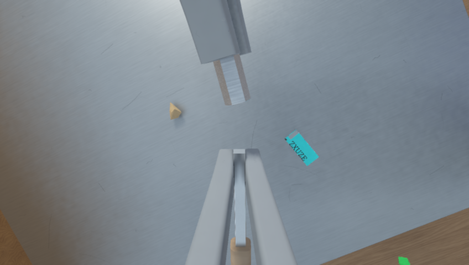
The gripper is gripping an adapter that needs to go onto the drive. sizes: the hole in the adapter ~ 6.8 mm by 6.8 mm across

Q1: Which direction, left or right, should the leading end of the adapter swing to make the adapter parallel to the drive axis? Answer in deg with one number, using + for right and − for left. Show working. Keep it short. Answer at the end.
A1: Leading end at (238, 102)
20 mm back along its center line: (227, 61)
If it were straight, that would be at (237, 60)
The difference has a component of 10.4 px left
At about 2.13 px/mm, that's 10.4 / 2.13 = 4.9 mm
Its back end leans asin(4.9 / 20) = 14° that way, so its leading end points right
Answer: -14
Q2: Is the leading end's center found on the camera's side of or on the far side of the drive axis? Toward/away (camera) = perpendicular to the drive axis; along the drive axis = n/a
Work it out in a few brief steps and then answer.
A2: Leading end at (238, 102), drive at (239, 151)
Gap along the axis ≈ 27.7 mm
Pushed straight on, it lands at (239, 155)
Its miss has a component of 3.9 px towards the camera
Scale that way ≈ 0.7 px/mm
Offset = 3.9 / 0.7 = 5.6 mm
Answer: Camera's side
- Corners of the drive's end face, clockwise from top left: (233, 149), (244, 149), (245, 153), (233, 153)
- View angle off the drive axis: 69°
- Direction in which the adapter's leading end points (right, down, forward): [0.26, 0.94, 0.23]
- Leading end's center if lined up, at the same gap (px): (238, 100)
